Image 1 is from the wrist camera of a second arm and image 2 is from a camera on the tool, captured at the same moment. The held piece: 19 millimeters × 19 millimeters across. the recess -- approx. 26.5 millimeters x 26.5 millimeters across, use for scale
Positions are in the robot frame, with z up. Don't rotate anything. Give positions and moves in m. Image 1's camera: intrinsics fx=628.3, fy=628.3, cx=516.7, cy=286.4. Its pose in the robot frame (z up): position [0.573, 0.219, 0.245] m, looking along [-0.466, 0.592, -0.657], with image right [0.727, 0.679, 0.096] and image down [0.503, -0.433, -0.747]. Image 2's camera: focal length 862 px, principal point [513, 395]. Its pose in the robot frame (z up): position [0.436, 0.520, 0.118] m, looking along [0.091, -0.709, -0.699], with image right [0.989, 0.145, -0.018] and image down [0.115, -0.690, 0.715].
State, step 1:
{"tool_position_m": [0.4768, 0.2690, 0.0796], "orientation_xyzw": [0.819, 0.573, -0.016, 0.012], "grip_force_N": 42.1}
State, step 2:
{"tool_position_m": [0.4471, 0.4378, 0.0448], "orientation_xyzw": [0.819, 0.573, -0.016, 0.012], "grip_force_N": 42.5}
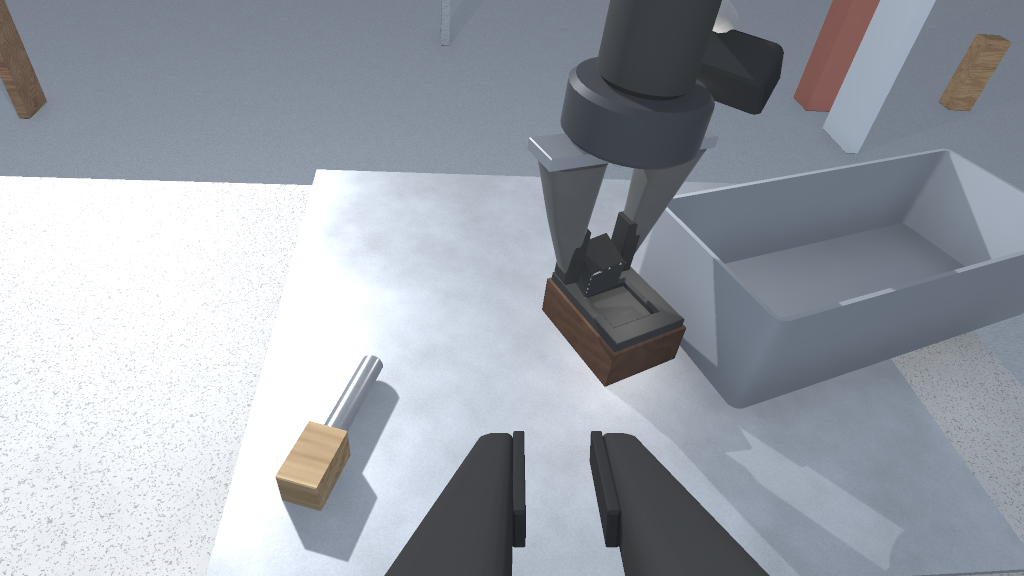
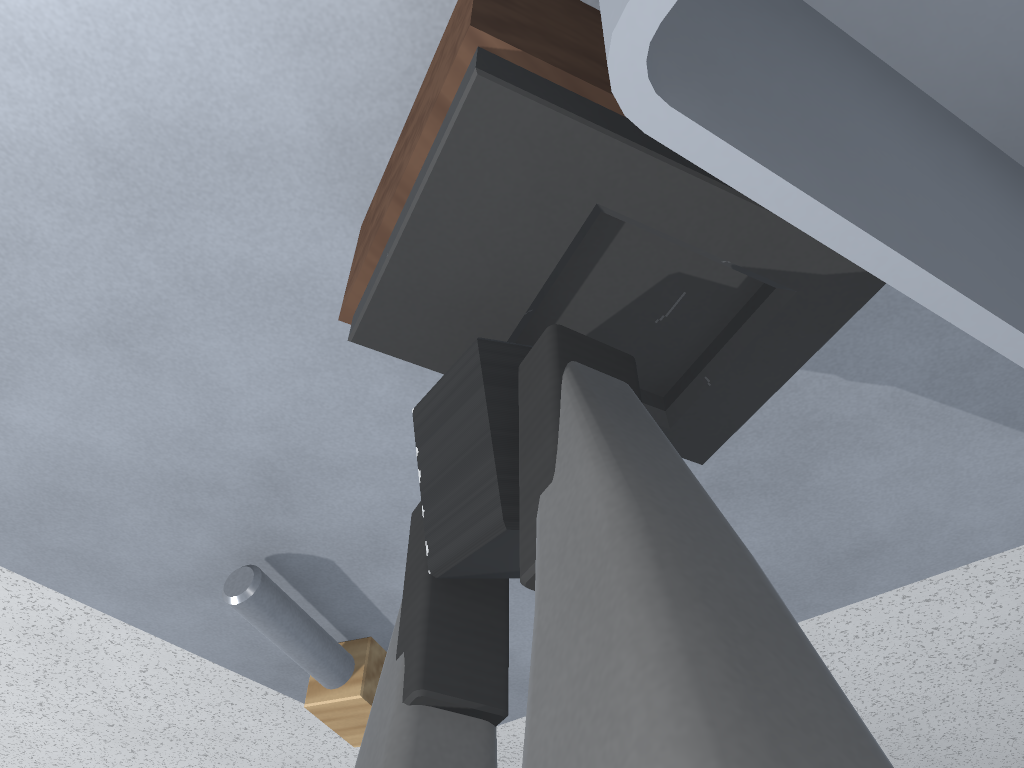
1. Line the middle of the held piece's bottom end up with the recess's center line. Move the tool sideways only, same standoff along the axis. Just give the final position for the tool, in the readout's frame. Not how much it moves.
[0.4641, 0.4423, 0.0448]
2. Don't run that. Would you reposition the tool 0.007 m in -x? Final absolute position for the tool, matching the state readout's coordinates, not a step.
[0.4401, 0.4378, 0.0448]
